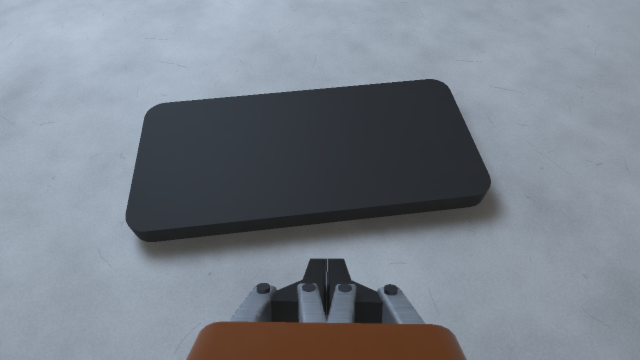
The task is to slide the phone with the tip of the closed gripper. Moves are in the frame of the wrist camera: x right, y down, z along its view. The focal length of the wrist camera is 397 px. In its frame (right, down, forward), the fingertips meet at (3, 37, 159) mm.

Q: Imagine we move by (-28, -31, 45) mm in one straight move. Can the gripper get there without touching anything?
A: No.

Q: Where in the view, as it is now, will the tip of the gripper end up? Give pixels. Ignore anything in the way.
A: (270, 192)

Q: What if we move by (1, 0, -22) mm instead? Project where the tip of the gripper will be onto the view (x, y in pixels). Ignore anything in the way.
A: (332, 287)

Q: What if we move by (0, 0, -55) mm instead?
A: (330, 320)

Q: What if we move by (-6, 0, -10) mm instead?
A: (311, 278)

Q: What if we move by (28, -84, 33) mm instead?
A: (383, 82)
